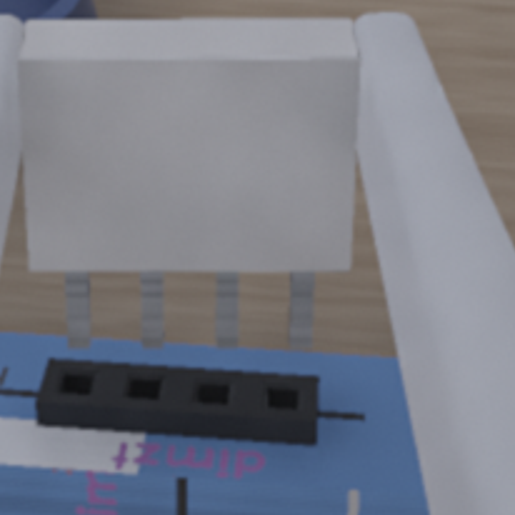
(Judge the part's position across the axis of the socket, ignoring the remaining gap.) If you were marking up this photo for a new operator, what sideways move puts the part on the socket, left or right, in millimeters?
Left, 1.3 mm
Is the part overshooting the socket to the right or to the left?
right
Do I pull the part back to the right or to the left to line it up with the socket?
left
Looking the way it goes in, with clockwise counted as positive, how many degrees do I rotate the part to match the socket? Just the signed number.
+6
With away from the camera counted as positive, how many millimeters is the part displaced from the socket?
-6.2 mm
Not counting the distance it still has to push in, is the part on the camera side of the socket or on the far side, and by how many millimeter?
On the camera side, 6.2 mm.
